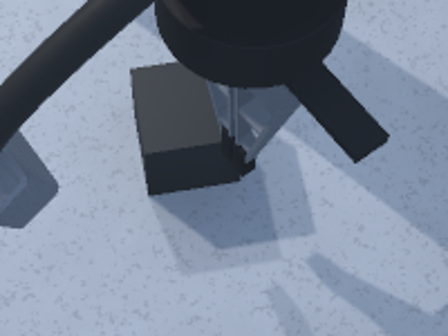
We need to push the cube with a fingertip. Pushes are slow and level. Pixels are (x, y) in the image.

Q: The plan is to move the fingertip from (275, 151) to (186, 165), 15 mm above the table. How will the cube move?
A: It slides, and turns clockwise by about 30° (seen from above).

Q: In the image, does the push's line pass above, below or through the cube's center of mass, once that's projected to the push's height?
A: Below it

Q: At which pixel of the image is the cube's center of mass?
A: (186, 126)

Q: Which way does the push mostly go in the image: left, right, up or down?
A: left
